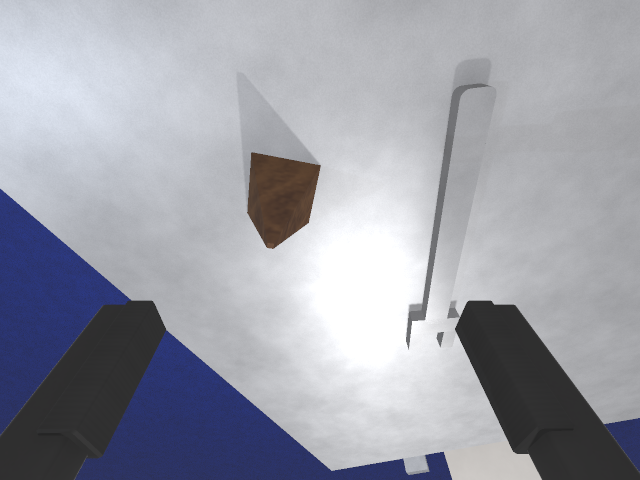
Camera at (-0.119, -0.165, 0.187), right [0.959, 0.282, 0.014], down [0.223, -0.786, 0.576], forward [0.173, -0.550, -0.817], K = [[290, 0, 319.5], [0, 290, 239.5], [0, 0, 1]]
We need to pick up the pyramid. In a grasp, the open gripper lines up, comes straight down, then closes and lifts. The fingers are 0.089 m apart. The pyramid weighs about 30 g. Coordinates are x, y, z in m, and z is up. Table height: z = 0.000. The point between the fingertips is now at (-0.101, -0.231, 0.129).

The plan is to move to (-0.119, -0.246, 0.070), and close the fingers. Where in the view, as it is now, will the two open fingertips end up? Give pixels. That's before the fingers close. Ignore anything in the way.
(176, 231) and (361, 232)

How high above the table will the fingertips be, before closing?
0.070 m

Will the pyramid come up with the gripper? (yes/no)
no

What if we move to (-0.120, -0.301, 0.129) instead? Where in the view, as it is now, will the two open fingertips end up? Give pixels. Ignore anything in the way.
(115, 414) and (329, 413)

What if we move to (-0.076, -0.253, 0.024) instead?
(272, 215) and (409, 216)

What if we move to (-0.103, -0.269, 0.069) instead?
(206, 271) and (372, 271)

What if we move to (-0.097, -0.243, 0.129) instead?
(176, 342) and (450, 341)
